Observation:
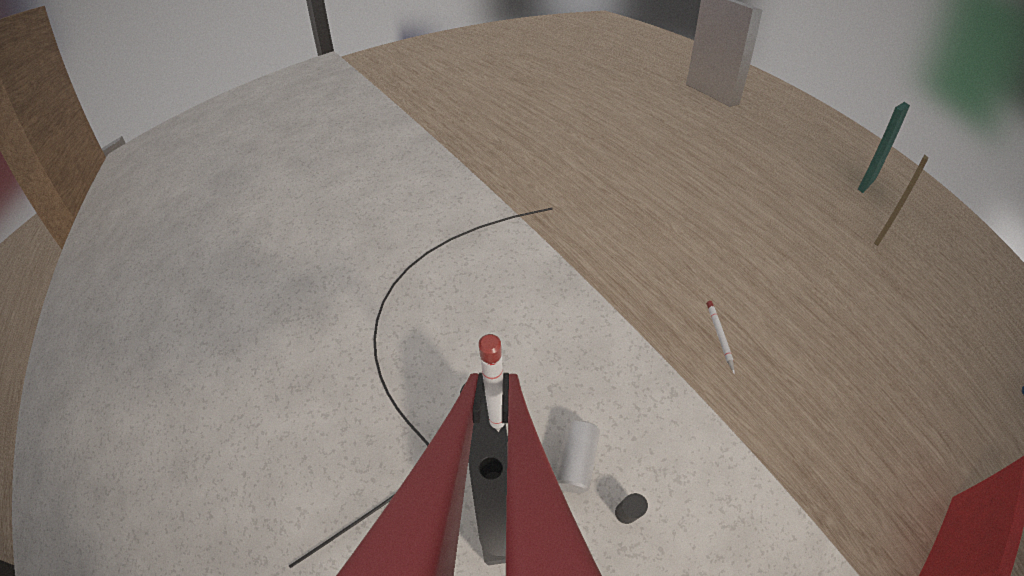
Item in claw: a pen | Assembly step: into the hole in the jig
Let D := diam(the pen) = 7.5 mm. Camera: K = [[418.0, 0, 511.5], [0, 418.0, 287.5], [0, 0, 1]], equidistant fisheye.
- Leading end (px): (498, 430)
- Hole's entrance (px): (490, 467)
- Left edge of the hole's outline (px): (479, 467)
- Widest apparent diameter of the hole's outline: 23 px
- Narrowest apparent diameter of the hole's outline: 21 px
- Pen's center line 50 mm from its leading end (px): (494, 394)
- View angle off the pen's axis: 18°
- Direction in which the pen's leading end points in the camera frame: [0.00, 0.61, 0.79]
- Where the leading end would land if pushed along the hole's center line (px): (500, 451)
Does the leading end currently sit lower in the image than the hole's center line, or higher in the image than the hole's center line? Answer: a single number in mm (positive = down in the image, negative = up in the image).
-10.7
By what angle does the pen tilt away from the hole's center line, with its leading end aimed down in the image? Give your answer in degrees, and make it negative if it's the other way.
0
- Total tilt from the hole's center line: 0°
